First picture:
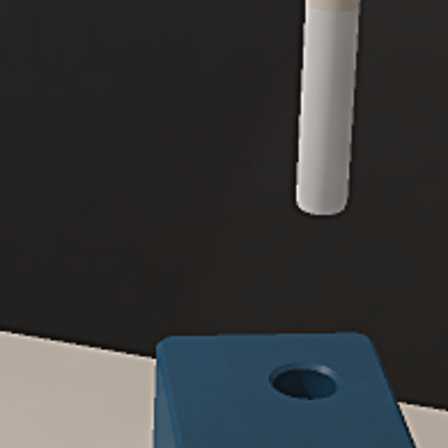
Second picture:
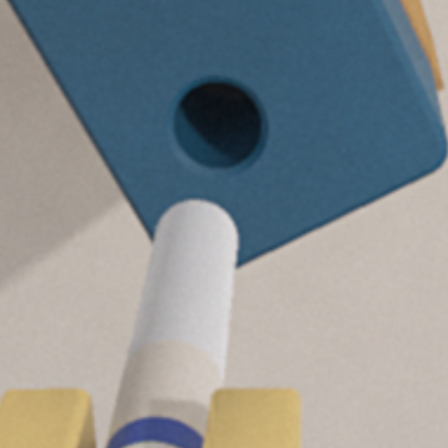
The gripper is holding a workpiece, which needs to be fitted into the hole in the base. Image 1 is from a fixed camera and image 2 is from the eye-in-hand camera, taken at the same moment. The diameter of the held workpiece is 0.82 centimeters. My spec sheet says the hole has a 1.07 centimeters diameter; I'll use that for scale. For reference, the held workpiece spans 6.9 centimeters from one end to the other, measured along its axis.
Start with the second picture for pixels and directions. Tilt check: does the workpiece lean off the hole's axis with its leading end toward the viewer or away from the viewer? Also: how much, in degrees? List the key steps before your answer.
Leading end at [197, 236]
30 mm back along its center line: [175, 363]
If it were straight, that would be at [169, 363]
The difference has a component of 2.0 px toward the viewer
At about 10.79 px/mm, that's 2.0 / 10.79 = 0.2 mm
Its back end leans asin(0.2 / 30) = 0° that way
Final answer: 0°
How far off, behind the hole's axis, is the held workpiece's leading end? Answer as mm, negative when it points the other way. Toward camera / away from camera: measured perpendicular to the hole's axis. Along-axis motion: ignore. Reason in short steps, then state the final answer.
The second picture: leading end at [197, 236], hole at [217, 127]
The first picture: leading end at [321, 205], hole at [305, 380]
Let g be the gap along the axis, d the offset away from the second picture's camera, and s the offset to the right in the second picture
s ≈ 0.4 mm
In the second picture it looks 10.8 mm out along the axis: 0.29 g + 0.96 d = 10.8
In the first picture it looks 28.4 mm out along the axis: 0.86 g + 0.44 d + 0.25 s = 28.4
Solving: g = 32.1 mm, d = 1.5 mm
Final answer: 1.5
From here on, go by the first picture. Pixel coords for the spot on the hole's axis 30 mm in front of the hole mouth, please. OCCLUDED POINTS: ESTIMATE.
[317, 220]
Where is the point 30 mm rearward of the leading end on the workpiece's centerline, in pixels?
[331, 30]
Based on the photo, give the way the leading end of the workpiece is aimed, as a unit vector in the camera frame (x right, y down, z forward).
[0.00, 0.90, 0.43]
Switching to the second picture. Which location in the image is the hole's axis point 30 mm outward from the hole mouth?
[197, 214]
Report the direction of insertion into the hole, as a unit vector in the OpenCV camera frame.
[0.01, -0.51, 0.86]
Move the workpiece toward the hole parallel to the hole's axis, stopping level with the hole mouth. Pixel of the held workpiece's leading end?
[217, 141]
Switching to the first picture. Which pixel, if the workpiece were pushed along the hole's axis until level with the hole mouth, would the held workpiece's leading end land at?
[308, 376]
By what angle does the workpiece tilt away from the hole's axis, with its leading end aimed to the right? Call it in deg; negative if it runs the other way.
1
